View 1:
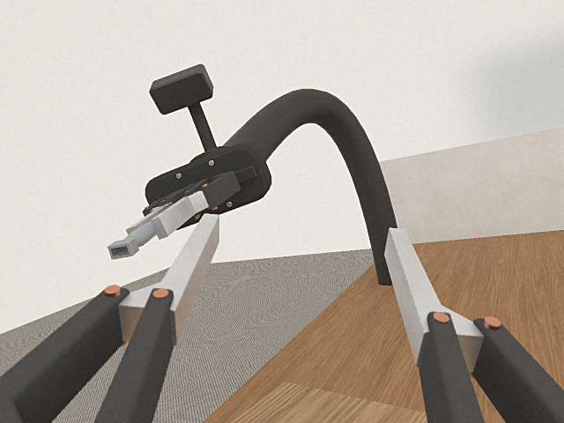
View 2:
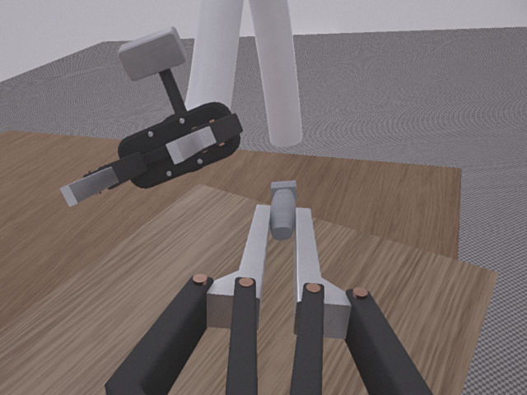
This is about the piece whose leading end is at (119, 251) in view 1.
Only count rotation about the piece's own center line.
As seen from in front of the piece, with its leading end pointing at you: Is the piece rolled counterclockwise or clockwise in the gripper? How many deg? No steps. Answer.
9° clockwise
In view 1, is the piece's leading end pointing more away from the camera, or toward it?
Toward
